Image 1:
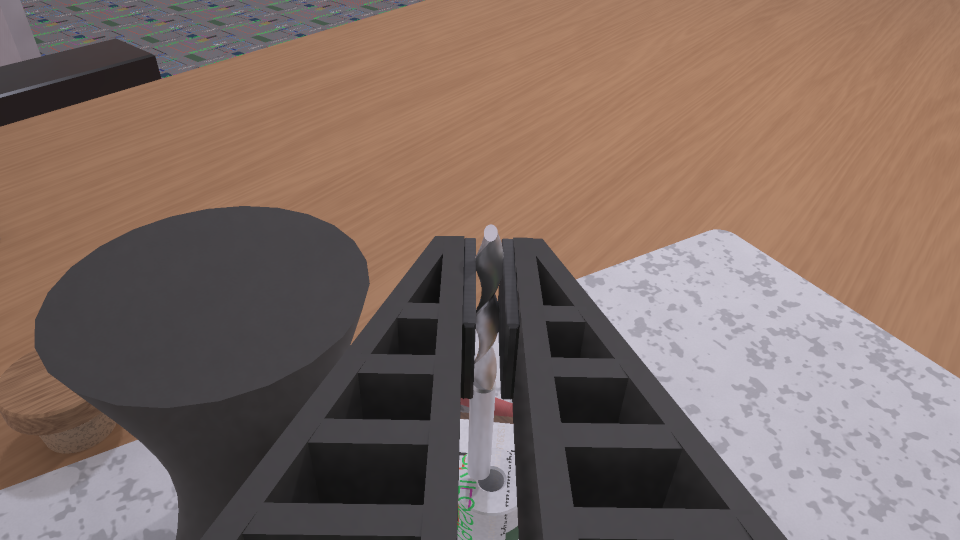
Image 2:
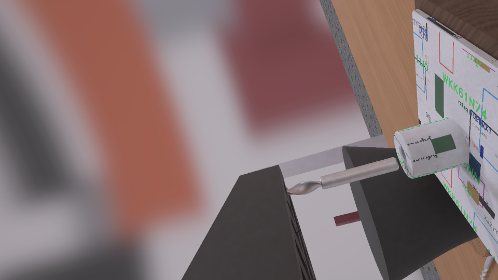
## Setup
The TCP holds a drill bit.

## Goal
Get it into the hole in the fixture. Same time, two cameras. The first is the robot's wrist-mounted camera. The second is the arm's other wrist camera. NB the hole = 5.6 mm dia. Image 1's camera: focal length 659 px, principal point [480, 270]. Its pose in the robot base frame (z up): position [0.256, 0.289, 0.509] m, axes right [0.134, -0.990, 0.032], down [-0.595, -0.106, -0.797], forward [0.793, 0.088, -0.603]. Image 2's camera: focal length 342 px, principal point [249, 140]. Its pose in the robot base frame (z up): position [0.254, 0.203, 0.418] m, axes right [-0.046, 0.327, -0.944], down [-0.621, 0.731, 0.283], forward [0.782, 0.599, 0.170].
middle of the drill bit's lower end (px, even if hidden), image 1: [478, 471]
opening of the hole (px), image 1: [491, 478]
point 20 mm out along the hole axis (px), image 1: [495, 415]
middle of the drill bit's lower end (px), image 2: [396, 163]
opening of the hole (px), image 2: [402, 155]
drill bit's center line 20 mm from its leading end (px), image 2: [339, 178]
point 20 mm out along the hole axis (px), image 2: [345, 170]
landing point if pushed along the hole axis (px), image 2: [403, 161]
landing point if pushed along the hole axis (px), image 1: [478, 478]

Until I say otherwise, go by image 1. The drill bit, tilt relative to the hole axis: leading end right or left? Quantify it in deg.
0°
